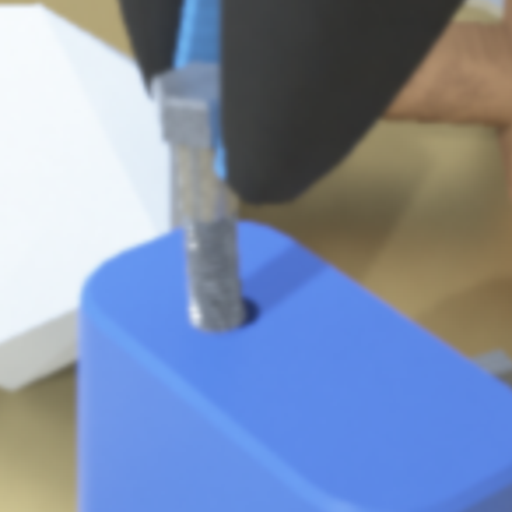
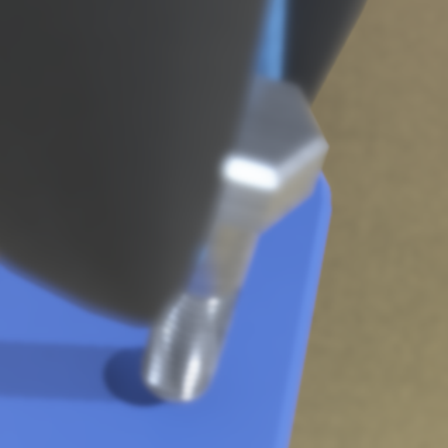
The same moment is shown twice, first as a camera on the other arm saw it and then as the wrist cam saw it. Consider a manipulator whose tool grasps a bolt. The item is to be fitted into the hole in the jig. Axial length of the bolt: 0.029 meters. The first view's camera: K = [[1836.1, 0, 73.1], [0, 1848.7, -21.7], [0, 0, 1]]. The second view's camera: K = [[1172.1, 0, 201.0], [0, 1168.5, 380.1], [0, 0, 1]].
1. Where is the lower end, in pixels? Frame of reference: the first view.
[216, 319]
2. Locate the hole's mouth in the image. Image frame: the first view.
[231, 311]
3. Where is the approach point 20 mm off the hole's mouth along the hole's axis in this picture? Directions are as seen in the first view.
[238, 151]
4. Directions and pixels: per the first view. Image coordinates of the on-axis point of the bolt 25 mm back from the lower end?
[202, 114]
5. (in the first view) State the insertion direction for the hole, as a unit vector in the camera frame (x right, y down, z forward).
[0.00, 0.91, 0.42]
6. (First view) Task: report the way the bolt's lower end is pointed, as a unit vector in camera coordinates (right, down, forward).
[0.09, 0.91, 0.39]
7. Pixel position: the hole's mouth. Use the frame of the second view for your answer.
[142, 376]
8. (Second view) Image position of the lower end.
[176, 373]
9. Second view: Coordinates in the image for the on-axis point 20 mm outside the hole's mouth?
[167, 196]
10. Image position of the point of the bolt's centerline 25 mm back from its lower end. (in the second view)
[235, 160]
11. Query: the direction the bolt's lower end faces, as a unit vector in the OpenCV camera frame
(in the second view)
[-0.17, 0.55, 0.82]
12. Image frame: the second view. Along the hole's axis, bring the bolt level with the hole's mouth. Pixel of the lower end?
[175, 376]
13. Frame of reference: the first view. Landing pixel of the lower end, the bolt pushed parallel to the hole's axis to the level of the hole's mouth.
[216, 322]
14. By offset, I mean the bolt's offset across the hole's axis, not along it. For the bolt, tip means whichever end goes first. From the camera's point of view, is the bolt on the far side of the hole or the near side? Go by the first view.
The near side
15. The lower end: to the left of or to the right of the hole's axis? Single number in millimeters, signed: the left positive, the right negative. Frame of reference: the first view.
+1.6
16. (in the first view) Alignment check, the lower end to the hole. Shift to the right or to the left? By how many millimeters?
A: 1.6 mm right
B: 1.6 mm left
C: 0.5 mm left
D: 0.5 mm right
A
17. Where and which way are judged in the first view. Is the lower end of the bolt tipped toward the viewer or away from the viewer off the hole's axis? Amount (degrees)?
Toward, 1 deg
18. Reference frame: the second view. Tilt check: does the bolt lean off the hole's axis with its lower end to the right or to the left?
Left
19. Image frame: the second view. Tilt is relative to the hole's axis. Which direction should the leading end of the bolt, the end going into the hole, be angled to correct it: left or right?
right
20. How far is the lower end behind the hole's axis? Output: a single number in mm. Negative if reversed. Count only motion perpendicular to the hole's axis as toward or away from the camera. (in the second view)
+0.5
